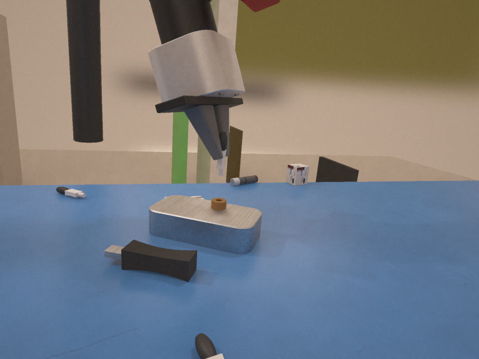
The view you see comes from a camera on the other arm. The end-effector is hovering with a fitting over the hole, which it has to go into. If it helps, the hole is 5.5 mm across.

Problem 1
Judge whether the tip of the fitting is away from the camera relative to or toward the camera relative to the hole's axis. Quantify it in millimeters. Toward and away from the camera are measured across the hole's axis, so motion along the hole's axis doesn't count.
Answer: Unclear from this view: probably between 5.0 mm toward and 7.0 mm away. I'd look again from closer, or from another side.
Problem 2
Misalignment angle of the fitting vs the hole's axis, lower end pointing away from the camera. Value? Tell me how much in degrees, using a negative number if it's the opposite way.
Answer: 0
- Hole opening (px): (219, 200)
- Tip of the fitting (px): (220, 175)
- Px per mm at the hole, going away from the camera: 0.4
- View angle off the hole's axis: 71 degrees
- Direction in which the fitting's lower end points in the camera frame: [-0.08, 0.96, 0.25]
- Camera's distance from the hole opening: 28.7 cm
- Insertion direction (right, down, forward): [-0.08, 0.96, 0.25]
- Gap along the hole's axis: 22.9 mm
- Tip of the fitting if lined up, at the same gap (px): (220, 175)
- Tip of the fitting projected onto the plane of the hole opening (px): (218, 200)
